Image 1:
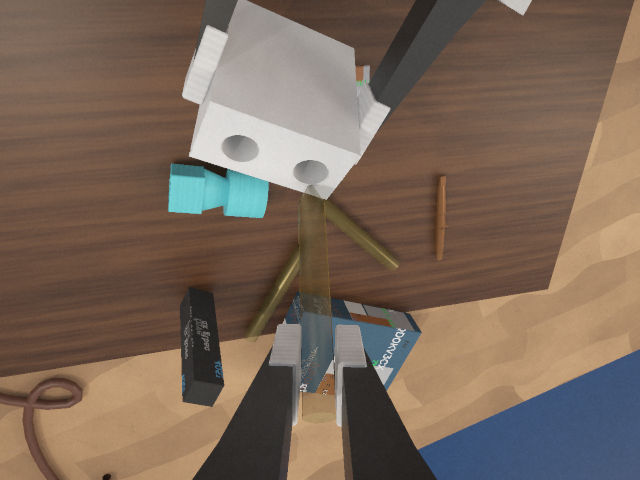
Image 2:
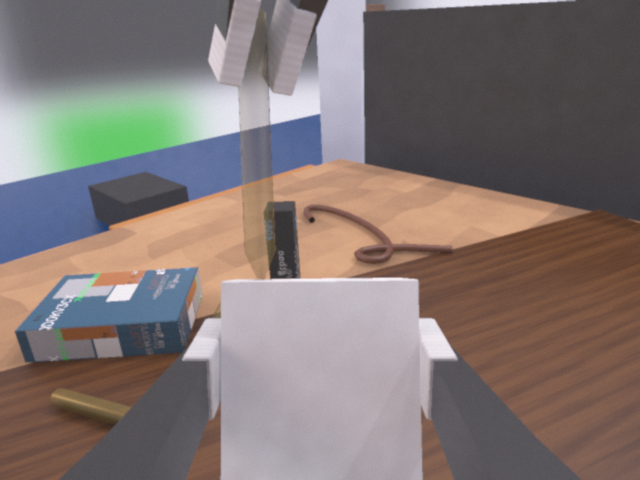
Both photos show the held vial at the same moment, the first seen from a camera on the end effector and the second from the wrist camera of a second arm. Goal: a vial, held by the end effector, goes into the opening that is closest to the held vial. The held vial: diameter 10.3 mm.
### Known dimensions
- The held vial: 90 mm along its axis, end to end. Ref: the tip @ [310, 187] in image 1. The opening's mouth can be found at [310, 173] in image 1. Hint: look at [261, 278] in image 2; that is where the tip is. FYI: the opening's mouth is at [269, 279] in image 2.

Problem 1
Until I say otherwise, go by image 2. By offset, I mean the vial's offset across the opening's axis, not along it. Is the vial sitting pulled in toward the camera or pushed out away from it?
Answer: Pushed out away from the camera, 7.2 mm.
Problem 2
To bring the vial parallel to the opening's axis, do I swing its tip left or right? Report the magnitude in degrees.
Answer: 2.1° left
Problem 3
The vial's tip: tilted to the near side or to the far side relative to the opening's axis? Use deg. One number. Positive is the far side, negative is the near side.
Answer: 1.5
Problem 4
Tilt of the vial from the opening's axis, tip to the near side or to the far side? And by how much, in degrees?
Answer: 1.5° to the far side
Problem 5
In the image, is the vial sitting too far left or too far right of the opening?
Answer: Left
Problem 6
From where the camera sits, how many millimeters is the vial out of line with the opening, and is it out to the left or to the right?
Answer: 2.7 mm, to the left
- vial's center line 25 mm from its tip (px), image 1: [312, 238]
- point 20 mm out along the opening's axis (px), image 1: [309, 214]
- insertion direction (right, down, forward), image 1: [0.00, -0.82, 0.58]
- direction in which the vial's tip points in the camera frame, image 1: [-0.04, -0.81, 0.59]
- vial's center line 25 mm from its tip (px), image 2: [258, 204]
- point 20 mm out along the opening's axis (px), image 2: [269, 217]
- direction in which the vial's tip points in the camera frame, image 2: [0.04, 1.00, -0.03]
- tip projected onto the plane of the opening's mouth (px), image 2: [261, 279]
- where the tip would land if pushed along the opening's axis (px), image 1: [310, 186]
